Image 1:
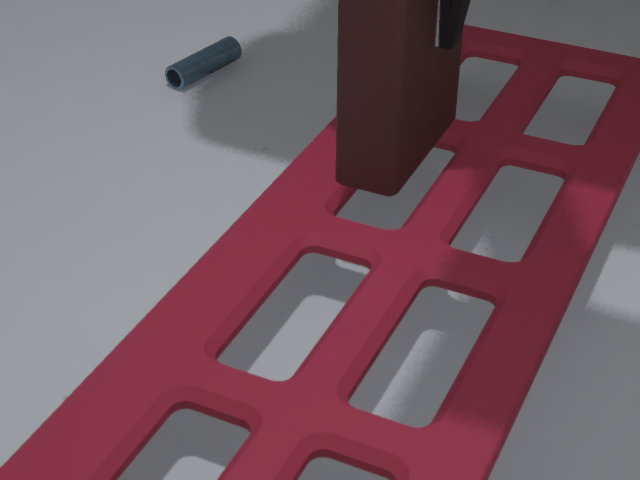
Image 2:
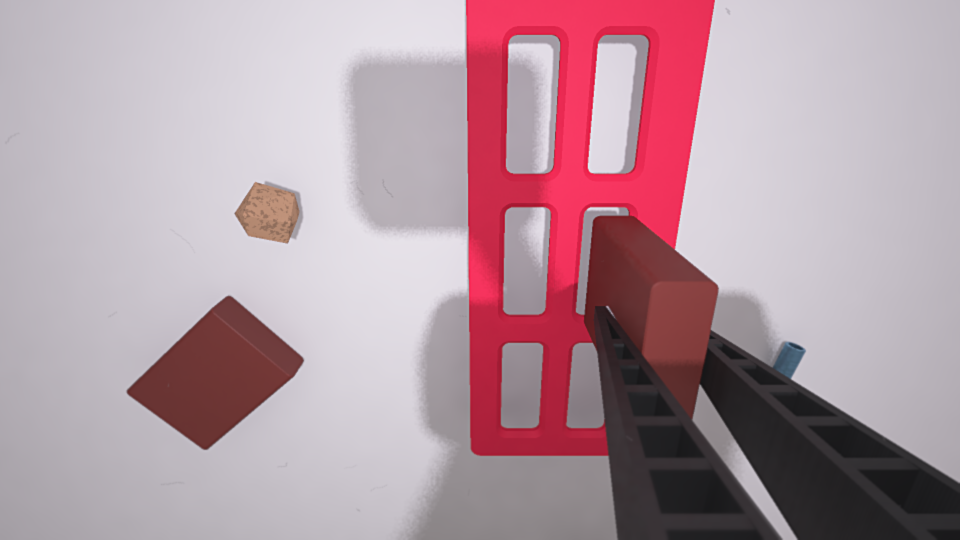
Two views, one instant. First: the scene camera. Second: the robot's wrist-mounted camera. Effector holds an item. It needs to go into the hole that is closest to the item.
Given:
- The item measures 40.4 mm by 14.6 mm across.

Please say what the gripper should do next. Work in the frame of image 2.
It's lined up and straight, so push it straight in.
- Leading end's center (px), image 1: x=398, y=148
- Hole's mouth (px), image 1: x=398, y=172
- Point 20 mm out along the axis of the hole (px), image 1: x=402, y=95
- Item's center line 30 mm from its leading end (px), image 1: x=404, y=26
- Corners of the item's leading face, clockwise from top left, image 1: x=401, y=103, x=458, y=116, x=394, y=199, x=332, y=183
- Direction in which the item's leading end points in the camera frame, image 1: [0.00, 0.82, 0.57]
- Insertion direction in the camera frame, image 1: [0.00, 0.82, 0.57]
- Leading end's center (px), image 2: x=609, y=273
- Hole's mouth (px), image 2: x=603, y=266
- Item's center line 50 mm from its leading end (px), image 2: x=662, y=349
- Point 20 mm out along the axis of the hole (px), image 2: x=619, y=289
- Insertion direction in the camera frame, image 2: [0.00, -0.36, 0.93]
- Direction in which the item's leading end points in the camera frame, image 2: [0.00, -0.36, 0.93]
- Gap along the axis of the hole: 6.5 mm
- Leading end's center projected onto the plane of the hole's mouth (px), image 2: x=604, y=266
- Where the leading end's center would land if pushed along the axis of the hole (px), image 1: x=396, y=172
